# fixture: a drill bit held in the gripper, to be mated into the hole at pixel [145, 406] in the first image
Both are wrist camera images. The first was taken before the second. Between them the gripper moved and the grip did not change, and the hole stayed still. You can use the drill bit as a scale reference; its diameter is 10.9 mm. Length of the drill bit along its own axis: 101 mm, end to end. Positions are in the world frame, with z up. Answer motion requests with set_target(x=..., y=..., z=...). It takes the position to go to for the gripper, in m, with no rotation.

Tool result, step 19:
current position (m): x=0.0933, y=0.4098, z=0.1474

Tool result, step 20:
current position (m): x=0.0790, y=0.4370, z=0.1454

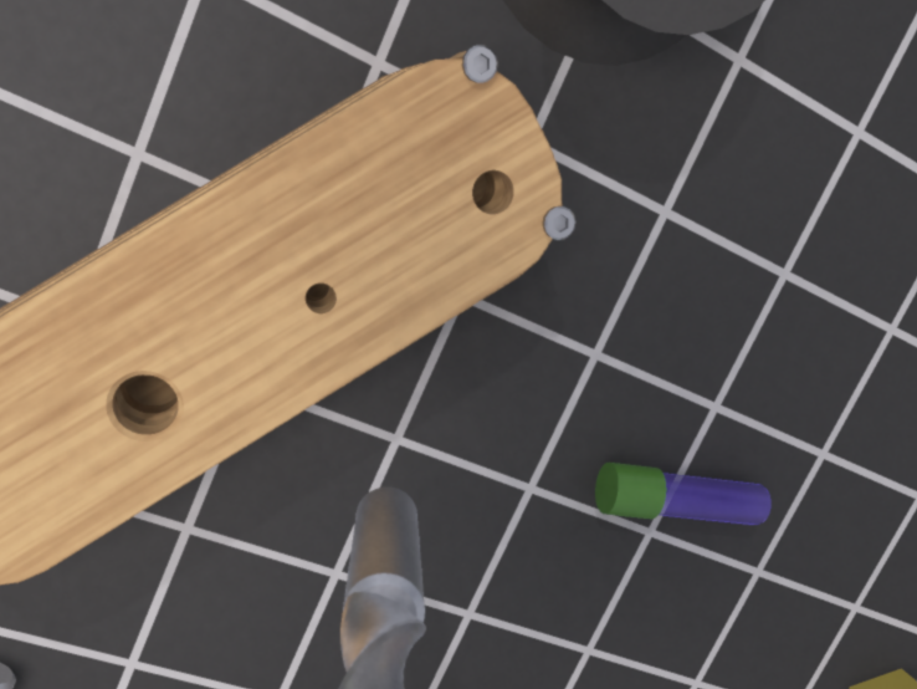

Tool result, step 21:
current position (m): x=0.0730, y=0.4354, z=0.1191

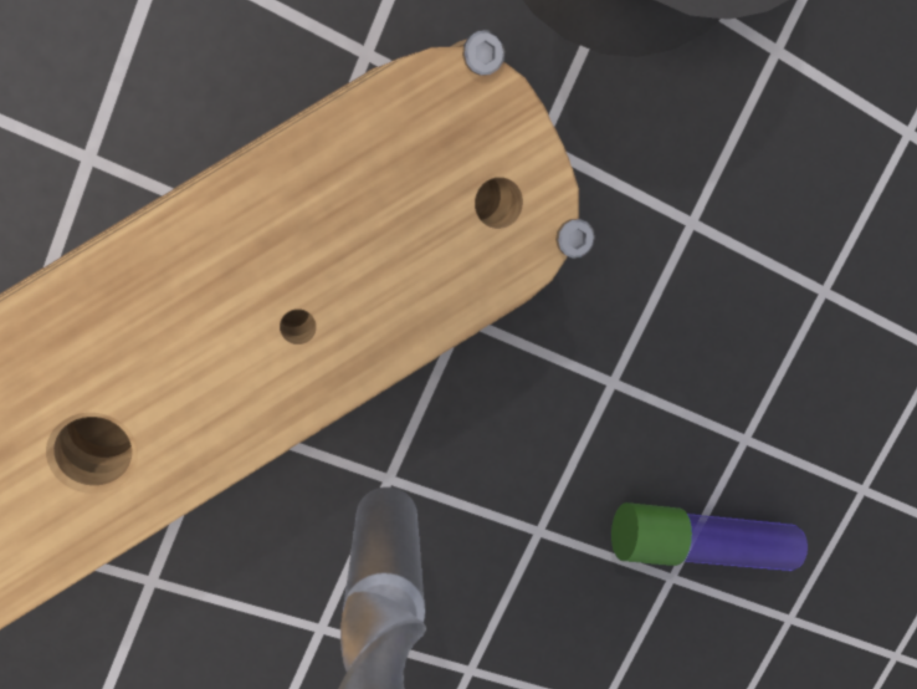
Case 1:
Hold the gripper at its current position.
set_target(x=0.0730, y=0.4354, z=0.1191)

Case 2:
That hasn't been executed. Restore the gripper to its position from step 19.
set_target(x=0.0933, y=0.4098, z=0.1474)
